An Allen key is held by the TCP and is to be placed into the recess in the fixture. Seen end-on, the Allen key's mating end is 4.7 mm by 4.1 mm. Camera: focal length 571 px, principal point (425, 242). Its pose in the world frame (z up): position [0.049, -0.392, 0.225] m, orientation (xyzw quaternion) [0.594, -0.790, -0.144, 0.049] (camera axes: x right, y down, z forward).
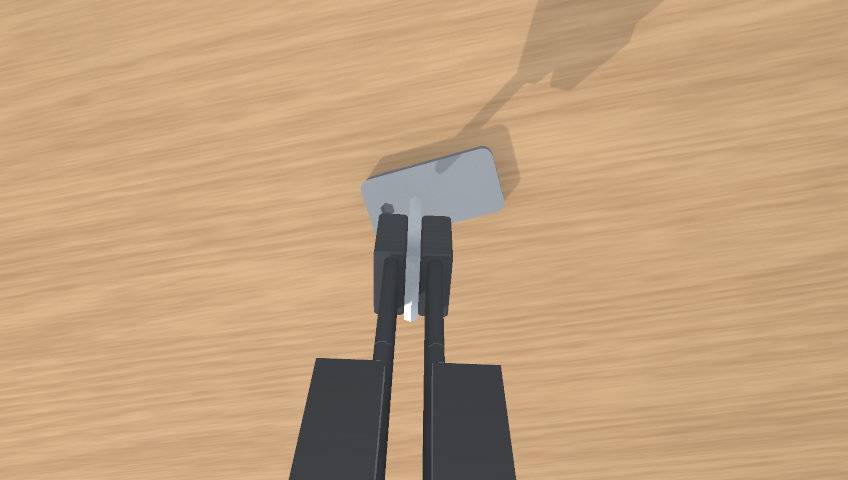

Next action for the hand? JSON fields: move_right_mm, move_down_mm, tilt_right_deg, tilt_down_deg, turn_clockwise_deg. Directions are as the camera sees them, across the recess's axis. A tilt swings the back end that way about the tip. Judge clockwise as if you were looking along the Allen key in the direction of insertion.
{"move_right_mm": -12.4, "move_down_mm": 5.7, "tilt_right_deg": -5, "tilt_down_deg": -9, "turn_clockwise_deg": -19}
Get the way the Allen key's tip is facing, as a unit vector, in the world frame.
[0.18, 0.04, -0.98]
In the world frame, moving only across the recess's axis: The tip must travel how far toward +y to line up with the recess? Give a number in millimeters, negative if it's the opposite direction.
13.5
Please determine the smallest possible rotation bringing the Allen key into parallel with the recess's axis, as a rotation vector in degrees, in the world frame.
[-2, 10, 0]
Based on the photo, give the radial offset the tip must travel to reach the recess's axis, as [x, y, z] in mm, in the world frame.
[-1.9, 13.5, 0.0]
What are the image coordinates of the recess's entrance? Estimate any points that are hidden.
(387, 209)
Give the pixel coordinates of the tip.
(415, 201)
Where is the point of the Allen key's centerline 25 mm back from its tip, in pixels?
(414, 229)
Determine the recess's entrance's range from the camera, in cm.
22.6 cm
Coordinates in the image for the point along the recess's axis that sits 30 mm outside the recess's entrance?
(373, 229)
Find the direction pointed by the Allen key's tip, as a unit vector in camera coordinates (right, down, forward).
[0.00, -0.43, 0.90]
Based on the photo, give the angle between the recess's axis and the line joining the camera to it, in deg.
16
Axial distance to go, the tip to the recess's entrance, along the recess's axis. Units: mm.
10.3 mm
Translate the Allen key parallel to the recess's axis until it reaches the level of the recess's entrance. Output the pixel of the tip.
(418, 196)
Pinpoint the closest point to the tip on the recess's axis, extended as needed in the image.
(383, 216)
